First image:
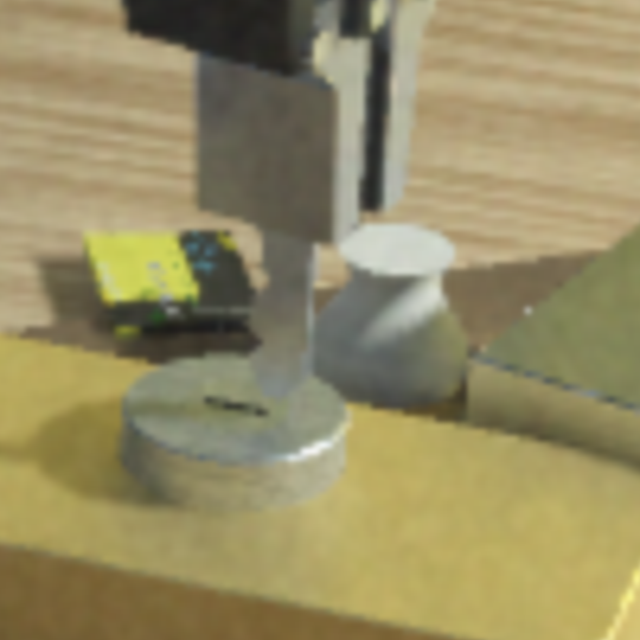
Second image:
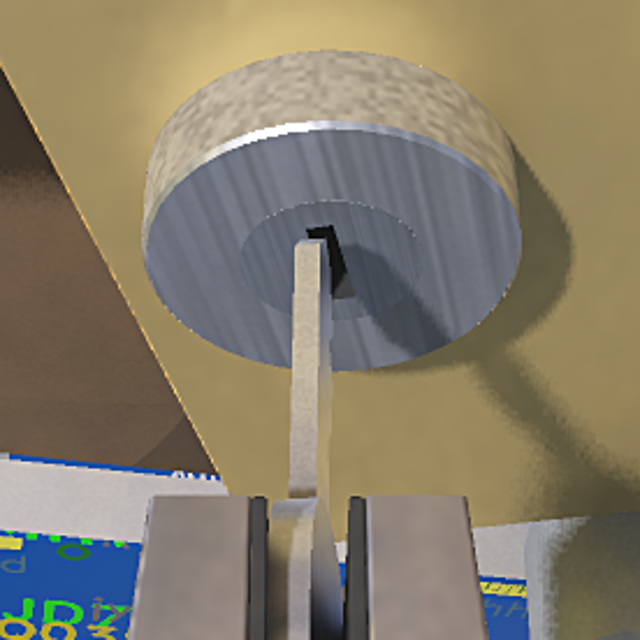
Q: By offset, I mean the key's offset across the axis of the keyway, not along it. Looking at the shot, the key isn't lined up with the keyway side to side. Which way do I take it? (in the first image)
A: Left

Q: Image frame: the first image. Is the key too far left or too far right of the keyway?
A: right

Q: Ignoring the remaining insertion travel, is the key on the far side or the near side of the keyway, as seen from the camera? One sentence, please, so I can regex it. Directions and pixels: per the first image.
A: It is on the near side.

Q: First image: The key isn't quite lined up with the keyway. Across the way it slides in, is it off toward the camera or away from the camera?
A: toward

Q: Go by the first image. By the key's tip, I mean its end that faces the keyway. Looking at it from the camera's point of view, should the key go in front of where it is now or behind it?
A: behind

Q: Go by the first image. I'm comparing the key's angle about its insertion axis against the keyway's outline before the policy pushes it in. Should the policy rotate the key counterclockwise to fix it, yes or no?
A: Yes.

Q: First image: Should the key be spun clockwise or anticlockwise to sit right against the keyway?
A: anticlockwise

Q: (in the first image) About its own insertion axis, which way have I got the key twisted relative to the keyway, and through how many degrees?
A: Clockwise, through 5 degrees.

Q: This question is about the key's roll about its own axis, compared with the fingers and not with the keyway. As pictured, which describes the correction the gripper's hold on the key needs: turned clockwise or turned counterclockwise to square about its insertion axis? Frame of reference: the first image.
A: It needs to be turned clockwise.

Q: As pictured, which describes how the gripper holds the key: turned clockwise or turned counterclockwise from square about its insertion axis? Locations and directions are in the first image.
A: It's held turned counterclockwise from square.

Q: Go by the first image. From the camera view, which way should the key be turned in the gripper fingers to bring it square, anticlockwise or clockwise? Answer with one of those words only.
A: clockwise
